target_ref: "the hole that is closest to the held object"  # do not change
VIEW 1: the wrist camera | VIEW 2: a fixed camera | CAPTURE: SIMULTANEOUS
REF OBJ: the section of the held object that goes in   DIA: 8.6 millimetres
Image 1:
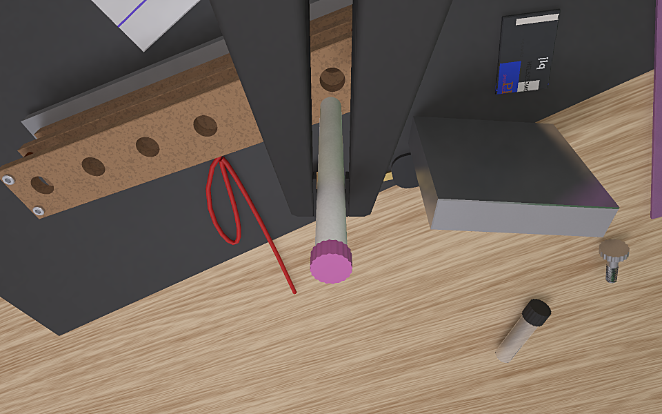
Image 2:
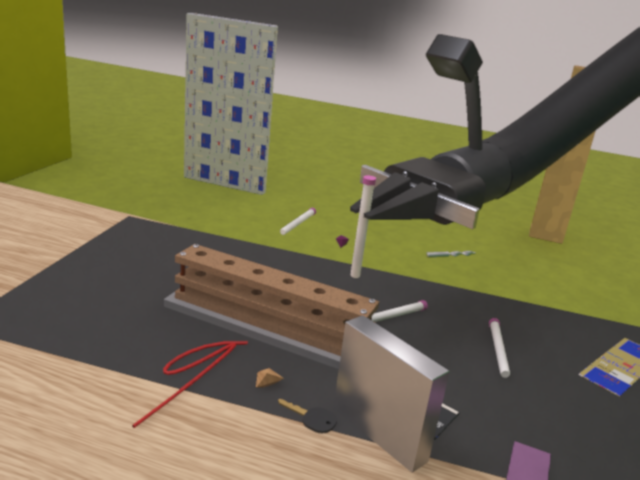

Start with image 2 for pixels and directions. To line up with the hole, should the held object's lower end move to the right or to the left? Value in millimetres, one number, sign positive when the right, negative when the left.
+1
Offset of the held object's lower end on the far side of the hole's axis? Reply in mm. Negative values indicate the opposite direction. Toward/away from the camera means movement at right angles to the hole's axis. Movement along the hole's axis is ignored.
0
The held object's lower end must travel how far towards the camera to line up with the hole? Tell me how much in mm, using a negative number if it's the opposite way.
0
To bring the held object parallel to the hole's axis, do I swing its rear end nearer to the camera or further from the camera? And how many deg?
0.0 deg
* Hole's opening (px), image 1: (332, 79)
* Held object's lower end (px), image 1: (330, 105)
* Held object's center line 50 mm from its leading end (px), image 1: (330, 173)
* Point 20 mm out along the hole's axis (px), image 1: (332, 98)
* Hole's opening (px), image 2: (352, 301)
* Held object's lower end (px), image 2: (355, 275)
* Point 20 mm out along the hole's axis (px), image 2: (355, 282)
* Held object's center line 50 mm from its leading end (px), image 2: (362, 225)
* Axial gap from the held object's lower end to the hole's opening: 26 mm
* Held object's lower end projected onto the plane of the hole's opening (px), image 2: (351, 301)
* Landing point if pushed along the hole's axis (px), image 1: (330, 80)
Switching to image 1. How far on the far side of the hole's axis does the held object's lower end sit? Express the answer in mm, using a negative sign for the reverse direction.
0
